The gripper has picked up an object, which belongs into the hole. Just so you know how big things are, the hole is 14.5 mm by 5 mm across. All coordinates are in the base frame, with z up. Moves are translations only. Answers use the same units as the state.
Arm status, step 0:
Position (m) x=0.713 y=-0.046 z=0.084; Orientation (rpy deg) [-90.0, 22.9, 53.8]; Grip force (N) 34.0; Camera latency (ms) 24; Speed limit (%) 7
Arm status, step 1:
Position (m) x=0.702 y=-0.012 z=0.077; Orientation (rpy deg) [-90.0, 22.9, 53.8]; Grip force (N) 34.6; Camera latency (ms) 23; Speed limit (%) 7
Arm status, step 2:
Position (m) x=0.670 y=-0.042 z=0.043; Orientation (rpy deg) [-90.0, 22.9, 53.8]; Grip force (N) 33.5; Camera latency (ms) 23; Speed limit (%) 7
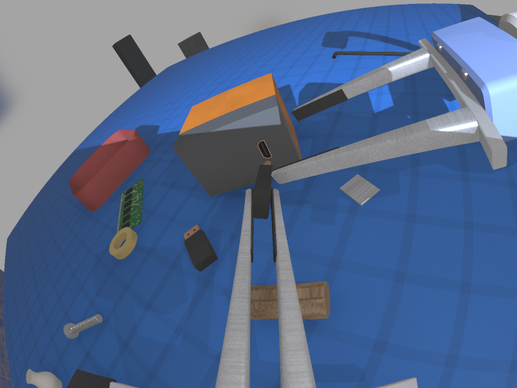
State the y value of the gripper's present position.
-0.042
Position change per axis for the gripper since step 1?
x=-0.032 y=-0.030 z=-0.034
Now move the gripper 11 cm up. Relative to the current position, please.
x=0.000 y=0.000 z=0.110
